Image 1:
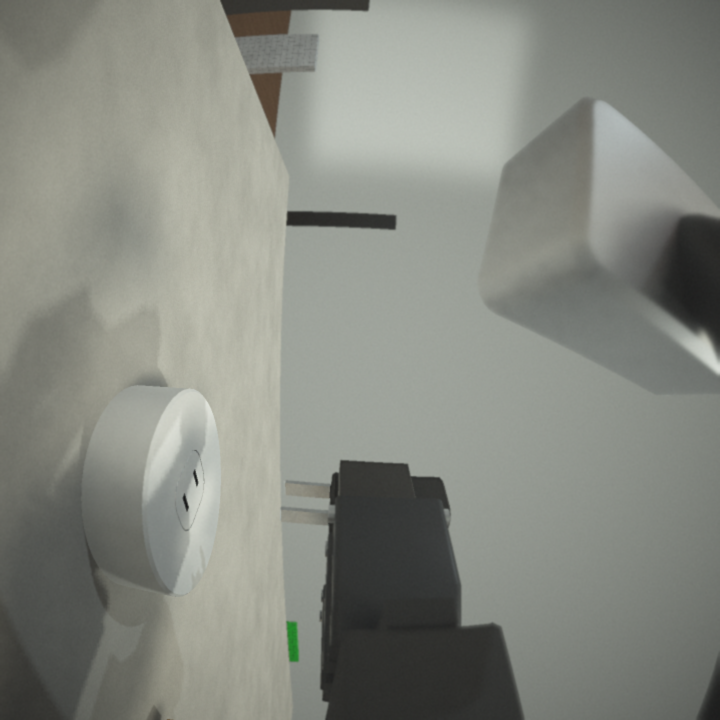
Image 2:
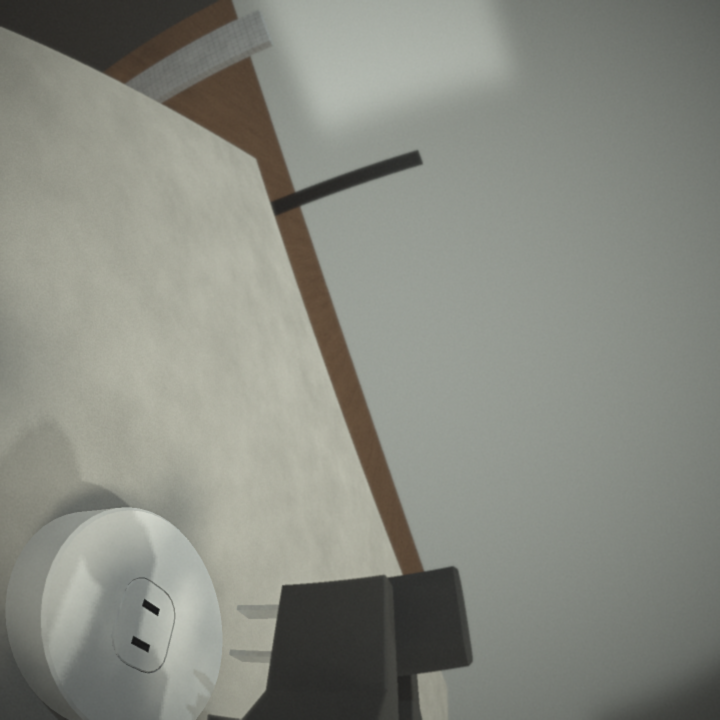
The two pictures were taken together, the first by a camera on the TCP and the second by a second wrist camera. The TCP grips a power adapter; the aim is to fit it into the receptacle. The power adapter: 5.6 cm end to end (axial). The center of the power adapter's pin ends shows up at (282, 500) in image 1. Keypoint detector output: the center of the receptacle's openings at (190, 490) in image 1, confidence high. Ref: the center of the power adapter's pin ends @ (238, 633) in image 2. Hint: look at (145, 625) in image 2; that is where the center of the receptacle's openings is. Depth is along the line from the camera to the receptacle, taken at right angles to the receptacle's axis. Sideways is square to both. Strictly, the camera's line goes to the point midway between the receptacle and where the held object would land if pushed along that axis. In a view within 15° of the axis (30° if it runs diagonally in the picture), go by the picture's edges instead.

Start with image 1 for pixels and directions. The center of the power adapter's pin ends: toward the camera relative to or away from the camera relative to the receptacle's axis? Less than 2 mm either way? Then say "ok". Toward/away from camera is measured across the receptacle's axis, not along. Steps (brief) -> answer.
Image 1: tip at (282, 500), receptacle at (190, 490)
Image 2: tip at (238, 633), receptacle at (145, 625)
Let g be the gap along the axis, d the offset away from image 1's camera, and s the offset downward in image 1
s ≈ 0.7 mm
In image 1 it looks 31.4 mm out along the axis: 0.94 g + 0.35 d = 31.4
In image 2 it looks 23.5 mm out along the axis: 0.69 g + 0.67 d + 0.28 s = 23.5
Solving: g = 33.2 mm, d = 0.6 mm
Answer: ok
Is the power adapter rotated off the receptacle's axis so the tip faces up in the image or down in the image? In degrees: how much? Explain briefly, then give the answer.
Tip at (282, 500)
10 mm back along its center line: (311, 502)
If it were straight, that would be at (311, 502)
The difference has a component of 0.9 px down in the image
At about 2.86 px/mm, that's 0.9 / 2.86 = 0.3 mm
Its rear end leans asin(0.3 / 10) = 2° that way, so its tip points up in the image
Answer: up, 2 deg
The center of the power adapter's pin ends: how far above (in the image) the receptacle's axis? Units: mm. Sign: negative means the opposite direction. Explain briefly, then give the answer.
Tip at (282, 500), receptacle at (190, 490)
Gap along the axis ≈ 33.3 mm
Pushed straight in, it lands at (191, 492)
Its miss has a component of 1.9 px down in the image
Scale that way ≈ 2.76 px/mm
Offset = 1.9 / 2.76 = 0.7 mm
Answer: -0.7
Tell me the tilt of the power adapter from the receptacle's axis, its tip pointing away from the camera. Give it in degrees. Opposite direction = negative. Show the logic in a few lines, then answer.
If it were straight, the power adapter would be seen about 82° from end-on
It's seen about 85° from end-on
Its rear end leans 85 - 82 = 3° away from the camera, so its tip points toward the camera
Answer: -3
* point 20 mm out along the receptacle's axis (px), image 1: (244, 495)
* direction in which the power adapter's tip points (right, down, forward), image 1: [-0.99, -0.08, -0.06]
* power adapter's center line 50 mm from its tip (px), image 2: (438, 620)
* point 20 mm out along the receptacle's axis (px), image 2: (196, 630)
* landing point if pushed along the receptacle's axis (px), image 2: (147, 627)
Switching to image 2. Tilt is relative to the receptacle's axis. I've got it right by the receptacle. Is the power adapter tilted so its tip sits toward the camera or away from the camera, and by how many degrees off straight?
Tip toward the camera, 3°
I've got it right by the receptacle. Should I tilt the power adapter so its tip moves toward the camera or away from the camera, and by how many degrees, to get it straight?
Tip away from the camera, 3°
